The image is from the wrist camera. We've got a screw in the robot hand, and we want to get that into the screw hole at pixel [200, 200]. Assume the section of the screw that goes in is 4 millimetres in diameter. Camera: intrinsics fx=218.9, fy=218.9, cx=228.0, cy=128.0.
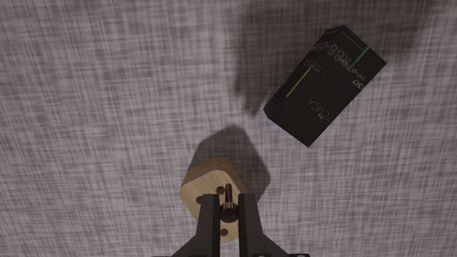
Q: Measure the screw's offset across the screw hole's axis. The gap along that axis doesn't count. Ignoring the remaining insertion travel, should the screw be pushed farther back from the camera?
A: Yes.

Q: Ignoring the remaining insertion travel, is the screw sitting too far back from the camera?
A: No.

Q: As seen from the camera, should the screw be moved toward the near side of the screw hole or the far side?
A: far

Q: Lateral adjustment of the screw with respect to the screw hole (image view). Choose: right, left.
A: Left

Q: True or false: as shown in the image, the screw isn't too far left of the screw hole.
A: True

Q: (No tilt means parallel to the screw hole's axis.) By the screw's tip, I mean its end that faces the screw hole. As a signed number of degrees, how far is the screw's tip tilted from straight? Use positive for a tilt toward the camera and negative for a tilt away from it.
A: +4°

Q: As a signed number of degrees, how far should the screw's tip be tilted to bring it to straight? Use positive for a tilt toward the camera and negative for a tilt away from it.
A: -4°

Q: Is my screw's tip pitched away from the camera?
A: No.
